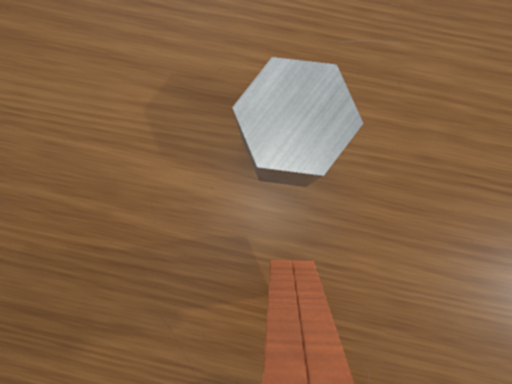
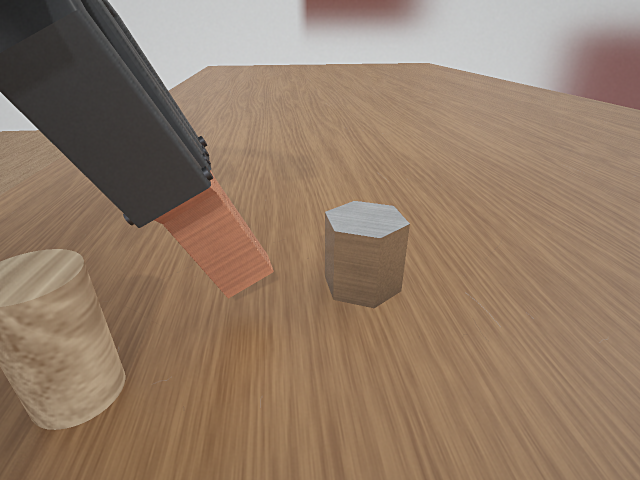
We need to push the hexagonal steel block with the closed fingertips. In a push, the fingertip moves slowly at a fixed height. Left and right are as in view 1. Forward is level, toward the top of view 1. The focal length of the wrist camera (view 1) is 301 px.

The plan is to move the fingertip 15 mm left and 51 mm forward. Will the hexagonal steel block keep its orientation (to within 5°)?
No

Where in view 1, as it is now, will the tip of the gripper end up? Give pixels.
(247, 142)

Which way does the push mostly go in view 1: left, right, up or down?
up
